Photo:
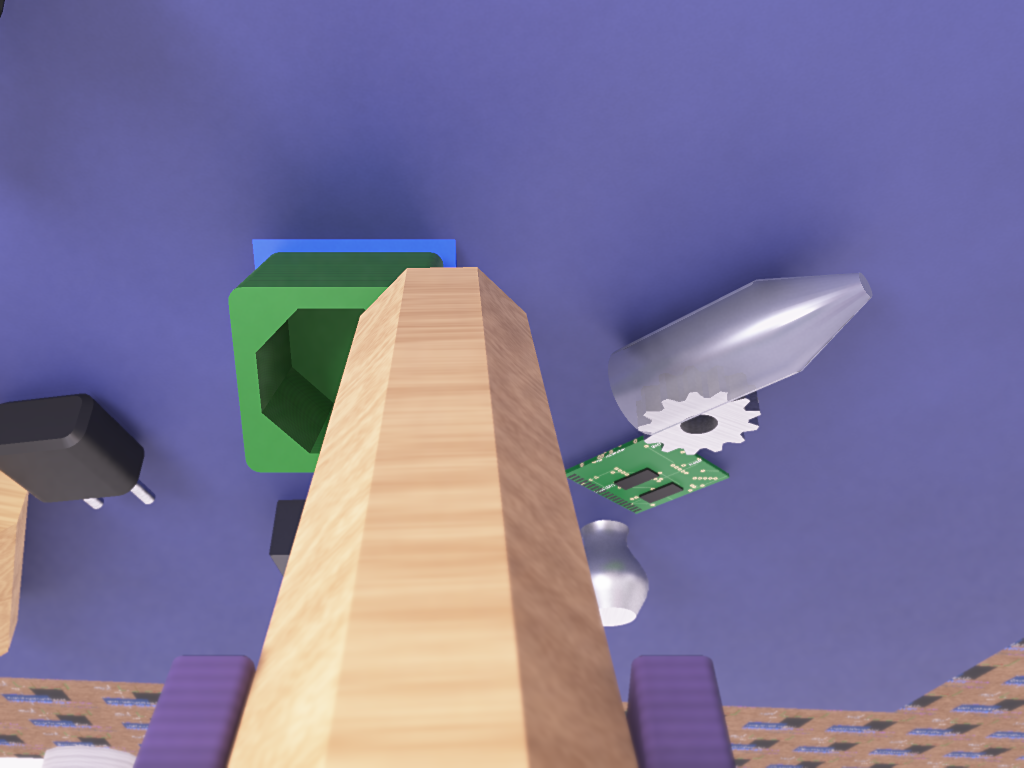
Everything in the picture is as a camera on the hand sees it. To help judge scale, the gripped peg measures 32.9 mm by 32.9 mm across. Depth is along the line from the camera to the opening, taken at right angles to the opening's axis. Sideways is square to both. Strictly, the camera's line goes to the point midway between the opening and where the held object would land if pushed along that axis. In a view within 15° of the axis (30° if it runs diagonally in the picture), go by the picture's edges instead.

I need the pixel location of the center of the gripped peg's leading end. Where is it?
(444, 347)
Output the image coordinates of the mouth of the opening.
(336, 383)
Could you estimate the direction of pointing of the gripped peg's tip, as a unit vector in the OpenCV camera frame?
[-0.06, -0.37, 0.93]
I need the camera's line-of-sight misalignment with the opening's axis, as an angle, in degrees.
23 degrees
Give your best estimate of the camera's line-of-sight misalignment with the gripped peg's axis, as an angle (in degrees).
20 degrees
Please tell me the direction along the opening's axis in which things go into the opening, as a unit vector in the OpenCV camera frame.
[0.00, -0.35, 0.94]
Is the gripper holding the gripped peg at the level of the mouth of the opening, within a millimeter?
No
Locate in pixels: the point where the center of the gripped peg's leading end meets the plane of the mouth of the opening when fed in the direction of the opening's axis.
(448, 330)
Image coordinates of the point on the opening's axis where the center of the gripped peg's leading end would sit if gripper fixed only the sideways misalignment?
(326, 402)
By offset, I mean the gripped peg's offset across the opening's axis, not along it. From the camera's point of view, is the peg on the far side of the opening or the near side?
The near side
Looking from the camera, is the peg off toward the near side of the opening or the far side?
Near side
